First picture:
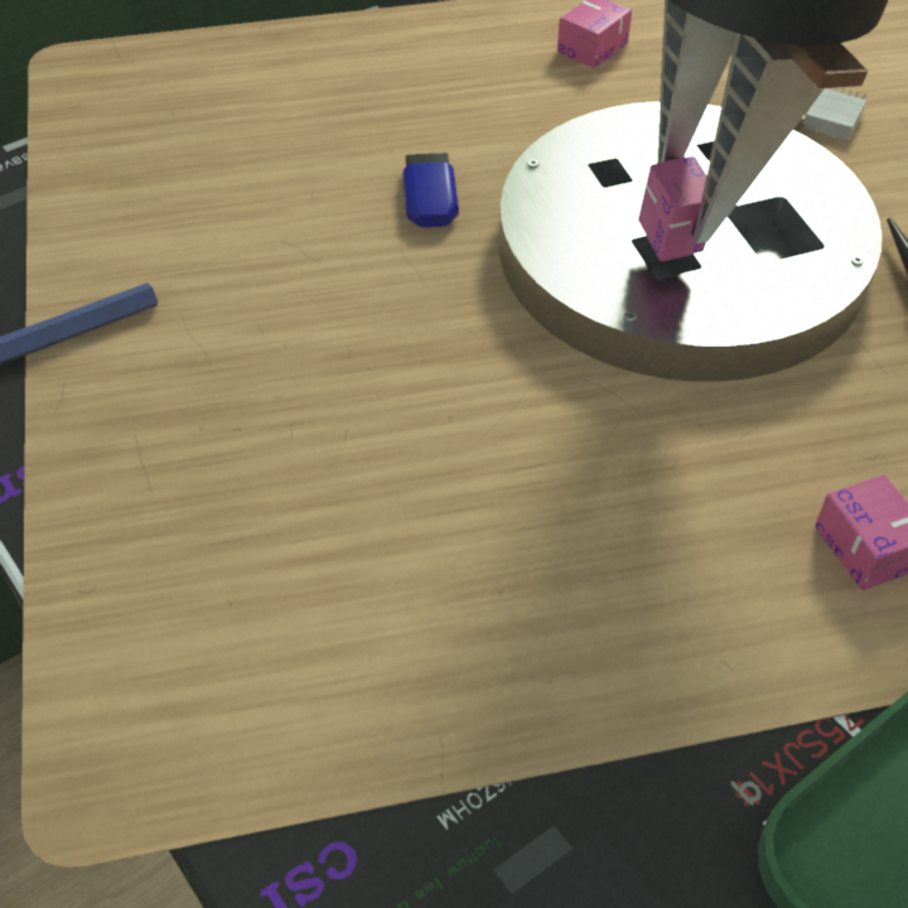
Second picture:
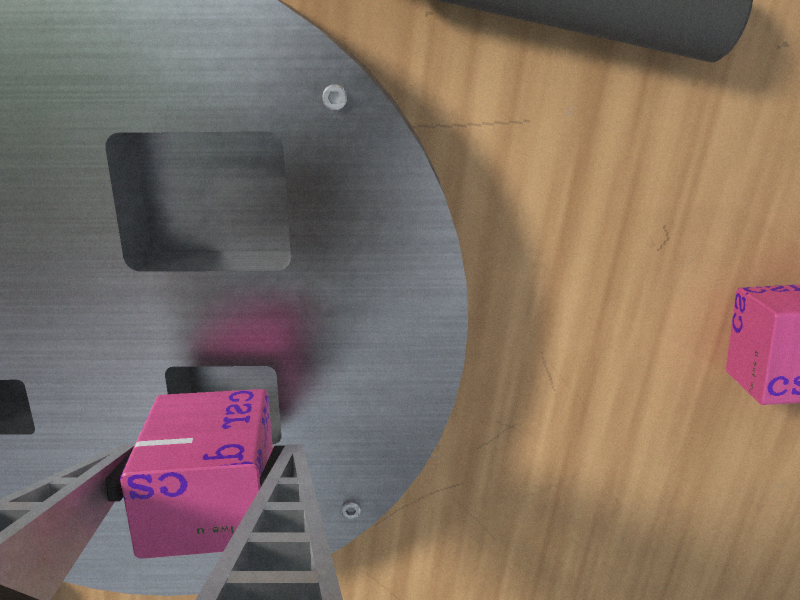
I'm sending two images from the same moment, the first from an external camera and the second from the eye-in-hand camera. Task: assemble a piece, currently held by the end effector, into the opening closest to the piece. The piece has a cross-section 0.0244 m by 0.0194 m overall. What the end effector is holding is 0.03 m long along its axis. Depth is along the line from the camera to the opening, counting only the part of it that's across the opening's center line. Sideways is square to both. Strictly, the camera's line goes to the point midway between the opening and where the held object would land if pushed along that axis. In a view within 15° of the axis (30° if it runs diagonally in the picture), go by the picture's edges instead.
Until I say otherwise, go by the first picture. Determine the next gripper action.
Swing the piece's rear end 3° to the left and 6° further from the camera, pivoting on its leading end. Then slide it straight in.
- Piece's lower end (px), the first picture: x=670, y=235
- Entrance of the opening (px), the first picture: x=666, y=253
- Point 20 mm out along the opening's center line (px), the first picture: x=673, y=214
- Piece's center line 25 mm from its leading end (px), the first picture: x=682, y=189
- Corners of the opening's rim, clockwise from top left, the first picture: x=628, y=239, x=675, y=228, x=704, y=268, x=656, y=280
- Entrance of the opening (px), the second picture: x=224, y=406
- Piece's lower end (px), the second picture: x=216, y=429
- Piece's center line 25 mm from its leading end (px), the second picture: x=199, y=497
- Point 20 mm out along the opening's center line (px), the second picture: x=201, y=452
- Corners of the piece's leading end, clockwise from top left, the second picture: x=155, y=394, x=268, y=387, x=274, y=461, x=166, y=469
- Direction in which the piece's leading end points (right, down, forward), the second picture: [-0.12, -0.36, 0.92]
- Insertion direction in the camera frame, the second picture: [0.00, -0.36, 0.93]
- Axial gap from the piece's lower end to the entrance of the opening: 10.3 mm
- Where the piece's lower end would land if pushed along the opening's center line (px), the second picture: x=227, y=406
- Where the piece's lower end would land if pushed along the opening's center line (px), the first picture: x=666, y=255
